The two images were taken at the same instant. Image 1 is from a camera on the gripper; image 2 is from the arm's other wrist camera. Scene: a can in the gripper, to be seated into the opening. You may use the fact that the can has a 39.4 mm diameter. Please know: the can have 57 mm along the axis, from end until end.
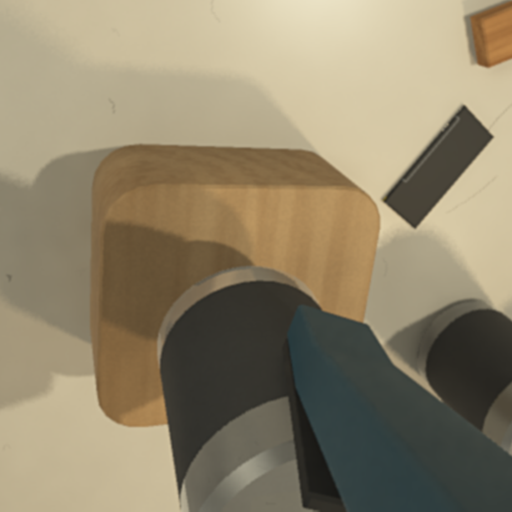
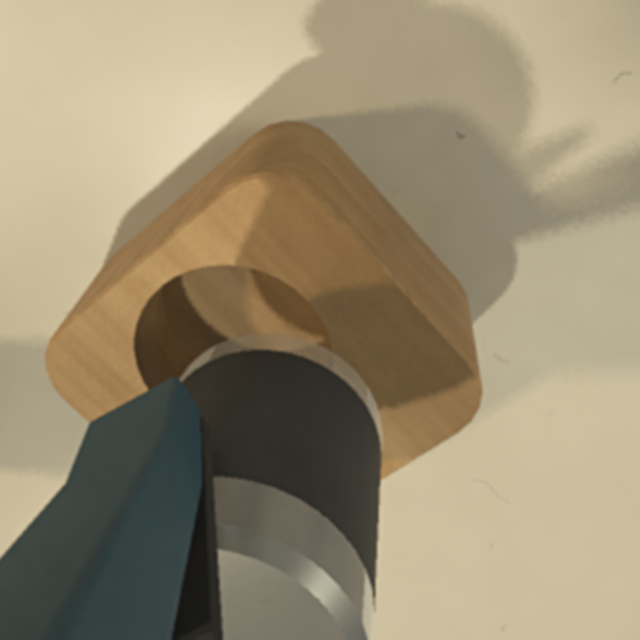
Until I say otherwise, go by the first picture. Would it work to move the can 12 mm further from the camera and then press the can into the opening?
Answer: No. Tilt the can's tail end 4.0° to the right and 2.2° nearer to the camera, pivoting on its leading end. Then make that move, and push it straight in.
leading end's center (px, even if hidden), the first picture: (241, 333)
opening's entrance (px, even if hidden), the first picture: (240, 335)
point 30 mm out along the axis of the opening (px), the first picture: (274, 403)
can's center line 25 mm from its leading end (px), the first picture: (265, 404)
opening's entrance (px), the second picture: (232, 356)
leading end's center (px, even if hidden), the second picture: (275, 425)
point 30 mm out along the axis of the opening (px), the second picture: (201, 448)
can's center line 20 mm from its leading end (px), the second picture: (258, 489)
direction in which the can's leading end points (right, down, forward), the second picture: [0.13, -0.33, 0.93]
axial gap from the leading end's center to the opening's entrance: 16 mm
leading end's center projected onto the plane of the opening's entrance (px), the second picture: (285, 377)
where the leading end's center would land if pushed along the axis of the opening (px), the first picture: (225, 301)
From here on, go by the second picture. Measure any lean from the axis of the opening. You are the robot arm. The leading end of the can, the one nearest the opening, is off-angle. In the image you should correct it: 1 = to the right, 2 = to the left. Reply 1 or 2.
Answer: 2
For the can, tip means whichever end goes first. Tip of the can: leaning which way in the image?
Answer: Right
